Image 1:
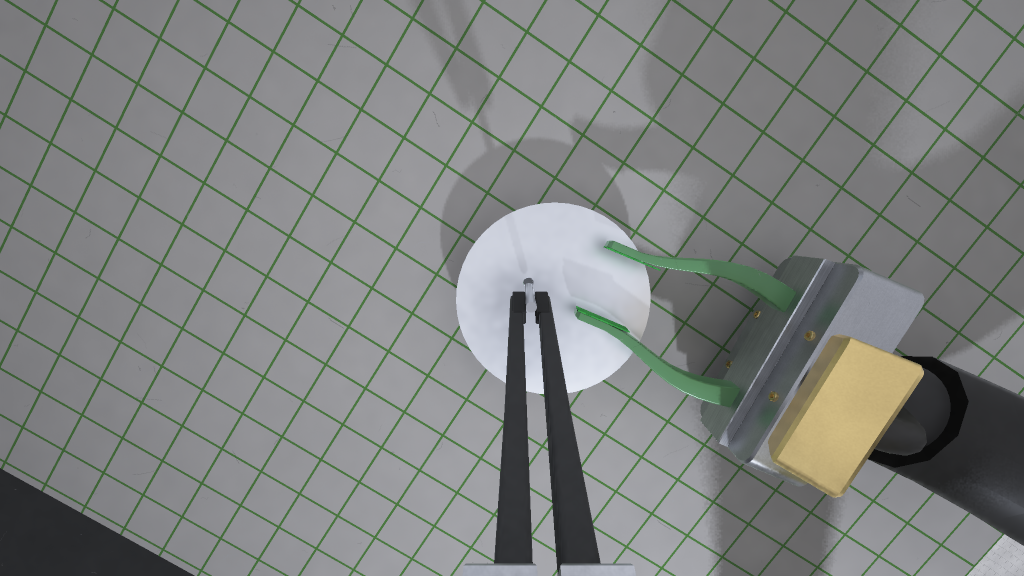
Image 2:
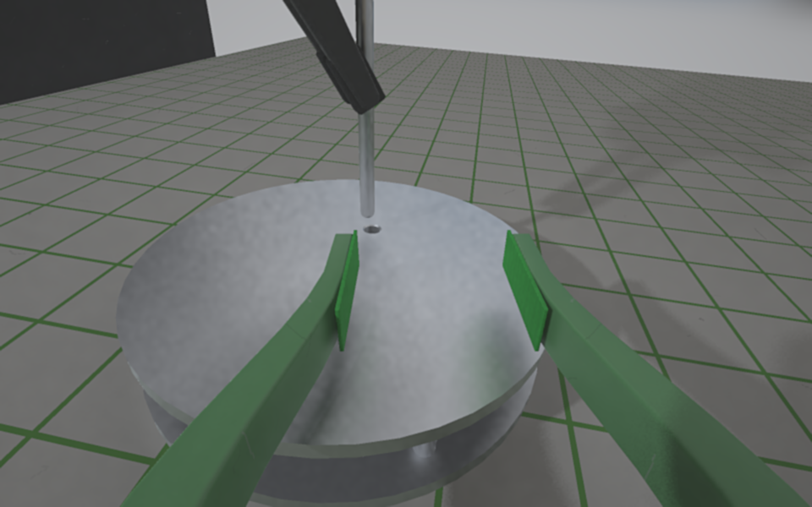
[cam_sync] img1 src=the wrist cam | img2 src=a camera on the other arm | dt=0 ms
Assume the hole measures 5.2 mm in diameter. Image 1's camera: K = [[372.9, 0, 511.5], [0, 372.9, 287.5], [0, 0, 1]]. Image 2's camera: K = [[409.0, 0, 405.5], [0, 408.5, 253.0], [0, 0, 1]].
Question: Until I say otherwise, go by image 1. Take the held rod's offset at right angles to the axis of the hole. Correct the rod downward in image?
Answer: No
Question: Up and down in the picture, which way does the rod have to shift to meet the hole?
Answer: Up
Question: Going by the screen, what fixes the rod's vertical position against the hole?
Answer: Bring it higher
